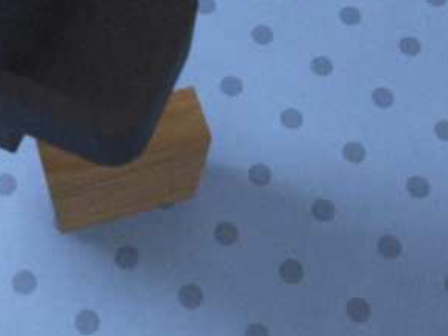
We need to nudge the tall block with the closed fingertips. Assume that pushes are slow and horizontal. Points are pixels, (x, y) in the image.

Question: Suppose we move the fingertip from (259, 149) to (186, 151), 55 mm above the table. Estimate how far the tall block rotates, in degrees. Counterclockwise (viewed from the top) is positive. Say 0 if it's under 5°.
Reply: 0
